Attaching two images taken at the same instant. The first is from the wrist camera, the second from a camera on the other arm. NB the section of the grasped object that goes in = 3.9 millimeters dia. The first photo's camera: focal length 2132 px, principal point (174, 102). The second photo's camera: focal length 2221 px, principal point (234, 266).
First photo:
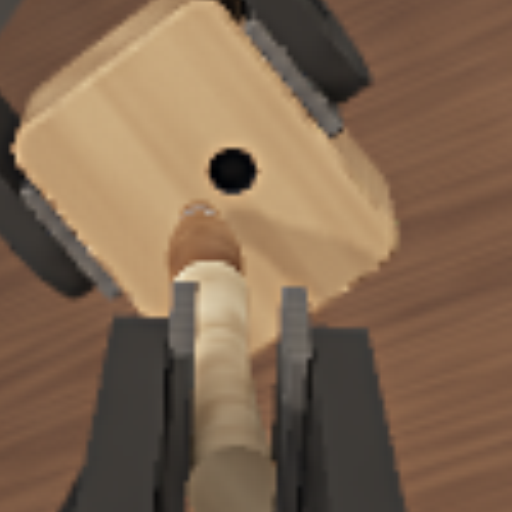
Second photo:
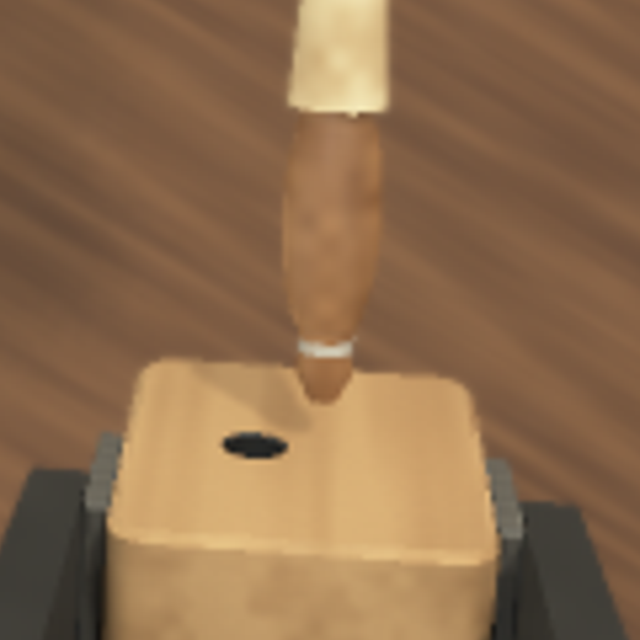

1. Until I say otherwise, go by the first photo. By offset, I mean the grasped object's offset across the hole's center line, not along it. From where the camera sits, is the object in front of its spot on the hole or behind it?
behind
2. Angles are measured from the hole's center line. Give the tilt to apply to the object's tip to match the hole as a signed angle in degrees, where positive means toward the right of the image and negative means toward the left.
+4°
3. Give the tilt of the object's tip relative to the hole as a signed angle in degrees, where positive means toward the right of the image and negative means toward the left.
-4°
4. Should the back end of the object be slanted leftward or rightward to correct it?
It should be slanted leftward.
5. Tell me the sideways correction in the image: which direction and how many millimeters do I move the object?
Right, 3.3 mm
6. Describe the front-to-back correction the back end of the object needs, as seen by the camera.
Leaning toward the camera
